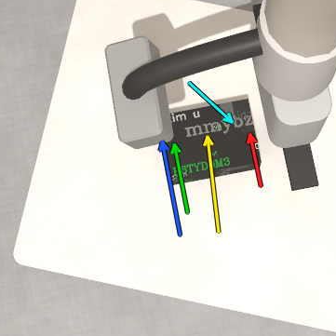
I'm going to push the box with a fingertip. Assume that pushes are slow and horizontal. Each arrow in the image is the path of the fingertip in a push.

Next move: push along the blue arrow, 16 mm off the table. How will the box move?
It slides, and turns clockwise by about 40° (seen from above).
